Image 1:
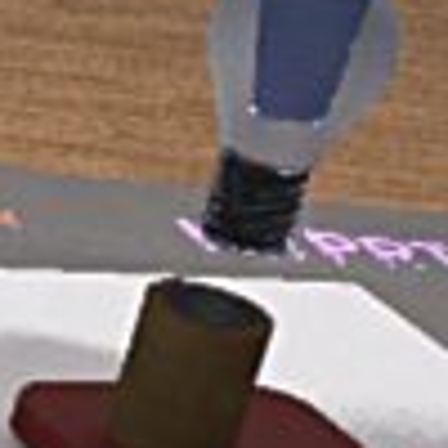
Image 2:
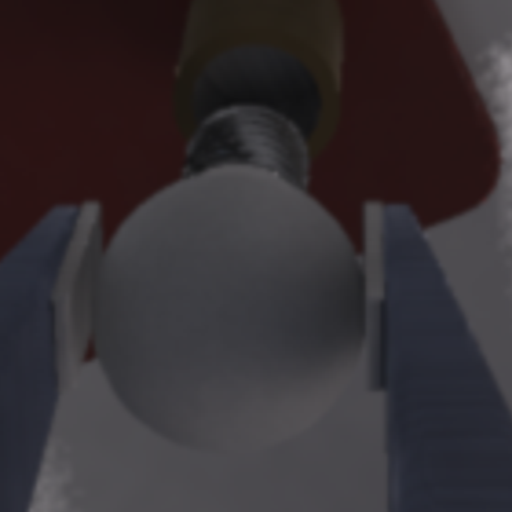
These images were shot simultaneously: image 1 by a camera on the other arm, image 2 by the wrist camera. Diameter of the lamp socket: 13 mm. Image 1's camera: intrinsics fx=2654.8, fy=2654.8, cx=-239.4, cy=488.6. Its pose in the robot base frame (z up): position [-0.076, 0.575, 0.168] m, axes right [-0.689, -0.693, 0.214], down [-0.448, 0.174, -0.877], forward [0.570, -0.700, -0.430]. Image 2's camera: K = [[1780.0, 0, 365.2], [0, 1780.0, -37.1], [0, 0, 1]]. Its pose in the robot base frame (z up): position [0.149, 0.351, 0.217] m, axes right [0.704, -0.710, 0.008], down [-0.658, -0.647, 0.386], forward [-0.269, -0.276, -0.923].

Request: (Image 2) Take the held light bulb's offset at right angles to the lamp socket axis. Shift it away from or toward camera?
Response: Toward
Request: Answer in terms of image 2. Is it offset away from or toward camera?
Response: Away
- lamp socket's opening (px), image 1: [210, 306]
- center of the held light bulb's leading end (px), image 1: [240, 240]
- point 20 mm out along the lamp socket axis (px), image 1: [257, 156]
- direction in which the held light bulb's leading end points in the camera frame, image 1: [-0.21, 0.88, 0.43]
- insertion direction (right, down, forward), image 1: [-0.21, 0.88, 0.43]
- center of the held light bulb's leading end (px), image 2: [247, 157]
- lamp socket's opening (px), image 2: [256, 103]
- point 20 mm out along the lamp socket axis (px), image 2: [245, 205]
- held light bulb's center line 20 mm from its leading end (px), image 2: [234, 271]
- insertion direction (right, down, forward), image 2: [-0.01, -0.39, 0.92]
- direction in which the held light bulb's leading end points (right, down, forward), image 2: [0.00, -0.38, 0.92]
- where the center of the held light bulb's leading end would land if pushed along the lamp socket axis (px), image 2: [252, 112]
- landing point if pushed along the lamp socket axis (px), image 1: [218, 309]
